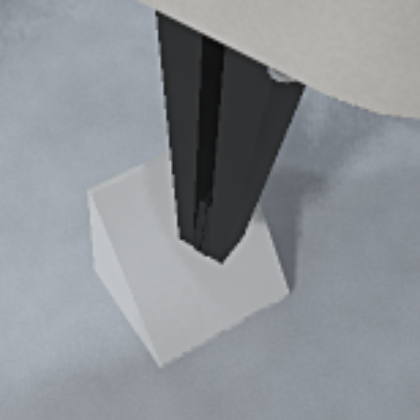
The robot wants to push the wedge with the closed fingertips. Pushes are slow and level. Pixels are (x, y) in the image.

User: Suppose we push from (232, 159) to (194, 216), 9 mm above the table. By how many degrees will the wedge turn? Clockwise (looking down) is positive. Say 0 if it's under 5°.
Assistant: 0
